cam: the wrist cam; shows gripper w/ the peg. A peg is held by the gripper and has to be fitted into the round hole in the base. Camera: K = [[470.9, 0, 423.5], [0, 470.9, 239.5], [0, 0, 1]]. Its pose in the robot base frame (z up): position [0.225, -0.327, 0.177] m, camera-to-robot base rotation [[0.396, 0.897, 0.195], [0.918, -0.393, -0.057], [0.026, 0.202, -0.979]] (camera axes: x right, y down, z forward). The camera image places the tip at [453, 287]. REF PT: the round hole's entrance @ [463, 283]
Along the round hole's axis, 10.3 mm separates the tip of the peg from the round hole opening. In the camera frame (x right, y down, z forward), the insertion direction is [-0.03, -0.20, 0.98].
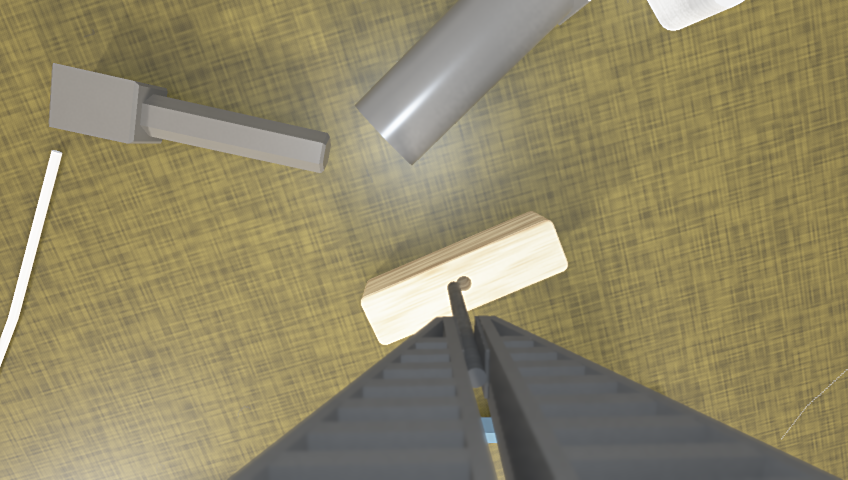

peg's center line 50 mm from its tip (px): [470, 357]
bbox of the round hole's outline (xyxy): [456, 276, 471, 291]
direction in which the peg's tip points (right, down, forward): [-0.01, -0.21, 0.98]
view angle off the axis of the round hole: 18°
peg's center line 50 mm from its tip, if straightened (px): [473, 356]
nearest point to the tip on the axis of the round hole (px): [467, 292]
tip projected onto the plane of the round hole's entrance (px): [450, 278]

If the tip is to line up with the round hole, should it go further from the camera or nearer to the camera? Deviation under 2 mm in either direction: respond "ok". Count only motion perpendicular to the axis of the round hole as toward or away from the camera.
further

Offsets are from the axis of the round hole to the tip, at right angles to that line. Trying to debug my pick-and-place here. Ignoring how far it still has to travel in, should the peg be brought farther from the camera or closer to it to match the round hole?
Farther

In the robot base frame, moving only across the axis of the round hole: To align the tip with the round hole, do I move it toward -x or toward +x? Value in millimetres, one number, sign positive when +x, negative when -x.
3

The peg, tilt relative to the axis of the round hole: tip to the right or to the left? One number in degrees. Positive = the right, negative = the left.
1

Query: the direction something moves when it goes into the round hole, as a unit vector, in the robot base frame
[0.00, 0.00, -1.00]

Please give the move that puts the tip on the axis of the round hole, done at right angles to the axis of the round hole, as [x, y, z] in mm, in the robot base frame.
[3.5, 3.4, 0.0]
